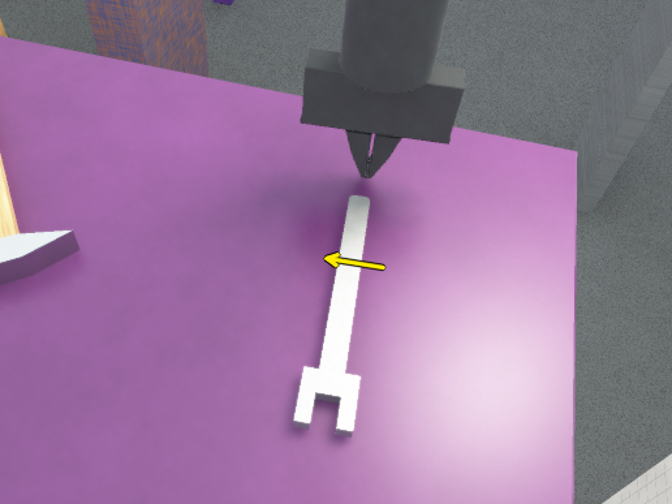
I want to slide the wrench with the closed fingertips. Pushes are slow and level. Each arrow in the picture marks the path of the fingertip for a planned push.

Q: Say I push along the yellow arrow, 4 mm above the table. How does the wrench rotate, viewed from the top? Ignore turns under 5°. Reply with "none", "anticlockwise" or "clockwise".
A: anticlockwise
